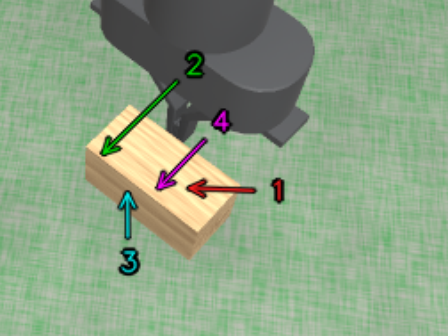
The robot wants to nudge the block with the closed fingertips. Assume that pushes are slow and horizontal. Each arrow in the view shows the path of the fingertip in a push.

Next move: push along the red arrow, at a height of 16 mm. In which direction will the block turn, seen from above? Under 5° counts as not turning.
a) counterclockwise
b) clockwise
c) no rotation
b
